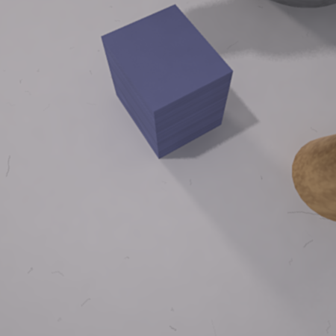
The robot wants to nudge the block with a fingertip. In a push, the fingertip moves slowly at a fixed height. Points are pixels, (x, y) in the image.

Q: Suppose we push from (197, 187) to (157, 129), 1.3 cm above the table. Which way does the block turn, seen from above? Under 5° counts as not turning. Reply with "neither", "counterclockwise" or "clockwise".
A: clockwise
